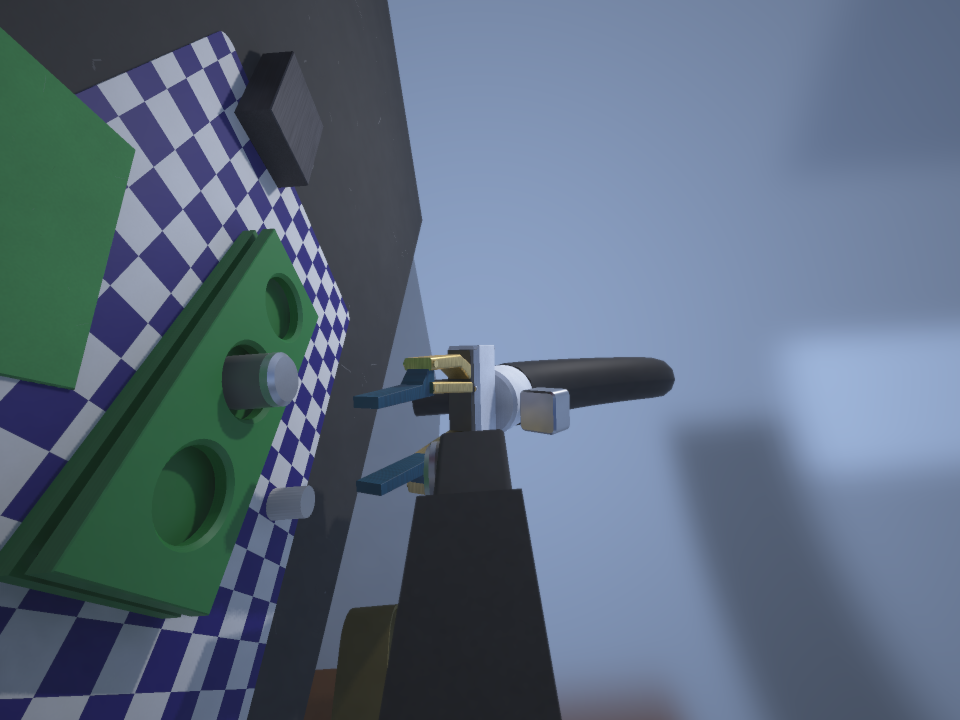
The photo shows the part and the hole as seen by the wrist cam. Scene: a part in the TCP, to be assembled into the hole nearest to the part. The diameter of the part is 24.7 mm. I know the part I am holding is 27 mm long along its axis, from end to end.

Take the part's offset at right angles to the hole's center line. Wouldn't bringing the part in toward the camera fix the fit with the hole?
Yes

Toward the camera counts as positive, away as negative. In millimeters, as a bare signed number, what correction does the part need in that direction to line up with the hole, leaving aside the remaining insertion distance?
1.8

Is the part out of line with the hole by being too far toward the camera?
No
